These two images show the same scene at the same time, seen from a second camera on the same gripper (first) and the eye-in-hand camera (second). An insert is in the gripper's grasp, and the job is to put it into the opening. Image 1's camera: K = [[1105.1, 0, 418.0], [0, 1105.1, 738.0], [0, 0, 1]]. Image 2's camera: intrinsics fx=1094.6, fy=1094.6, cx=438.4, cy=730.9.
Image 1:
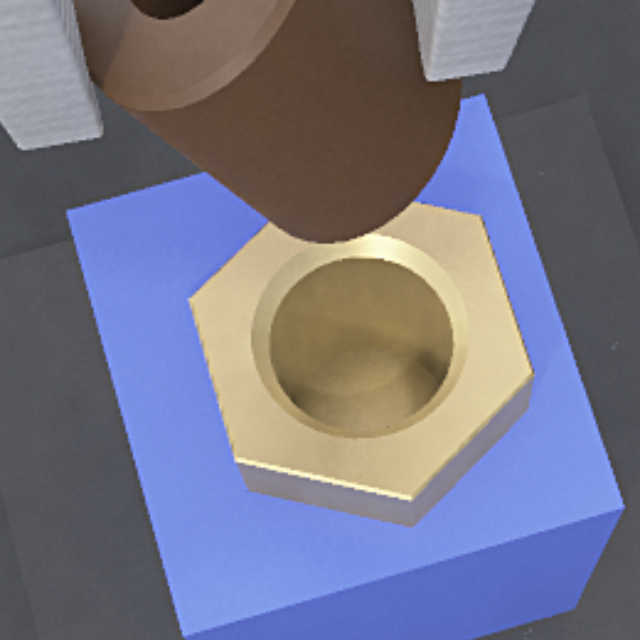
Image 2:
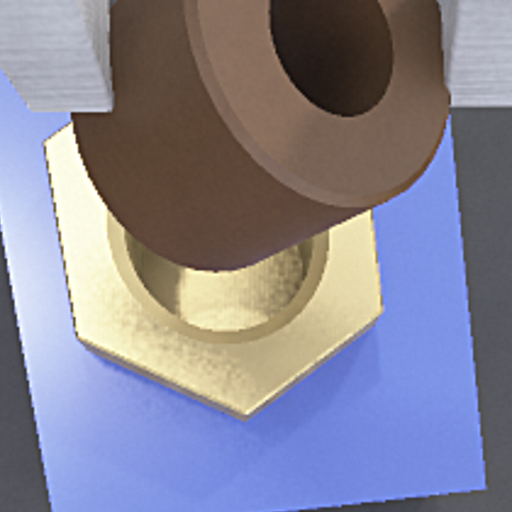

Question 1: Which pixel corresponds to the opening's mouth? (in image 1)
(360, 335)

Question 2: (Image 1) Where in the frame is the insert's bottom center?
(347, 116)

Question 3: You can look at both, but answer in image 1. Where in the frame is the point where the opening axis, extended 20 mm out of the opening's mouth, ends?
(348, 245)

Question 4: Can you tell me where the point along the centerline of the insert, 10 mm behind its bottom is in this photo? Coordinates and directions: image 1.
(290, 57)

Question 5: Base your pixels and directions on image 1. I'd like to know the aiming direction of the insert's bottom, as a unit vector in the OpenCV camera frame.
[0.44, 0.01, 0.90]

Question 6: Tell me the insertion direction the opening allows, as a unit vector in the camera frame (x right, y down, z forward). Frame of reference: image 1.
[0.01, 0.14, 0.99]

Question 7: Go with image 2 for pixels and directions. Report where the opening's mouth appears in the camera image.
(219, 229)

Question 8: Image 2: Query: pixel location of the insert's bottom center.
(196, 138)

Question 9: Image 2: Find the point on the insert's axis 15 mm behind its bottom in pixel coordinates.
(270, 83)

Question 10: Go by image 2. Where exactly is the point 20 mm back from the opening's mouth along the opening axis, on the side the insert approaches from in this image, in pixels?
(216, 183)

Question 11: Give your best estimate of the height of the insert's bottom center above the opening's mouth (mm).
38.8

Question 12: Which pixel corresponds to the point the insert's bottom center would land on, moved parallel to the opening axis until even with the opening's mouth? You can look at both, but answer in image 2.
(208, 238)

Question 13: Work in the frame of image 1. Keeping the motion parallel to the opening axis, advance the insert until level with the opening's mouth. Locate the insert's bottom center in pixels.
(370, 324)

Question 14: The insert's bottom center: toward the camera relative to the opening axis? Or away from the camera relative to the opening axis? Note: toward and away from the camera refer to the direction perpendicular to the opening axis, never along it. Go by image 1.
Away

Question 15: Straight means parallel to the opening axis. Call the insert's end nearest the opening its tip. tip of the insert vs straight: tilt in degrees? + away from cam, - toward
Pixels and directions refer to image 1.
+4°

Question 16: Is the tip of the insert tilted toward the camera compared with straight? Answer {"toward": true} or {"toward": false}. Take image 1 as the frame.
{"toward": false}
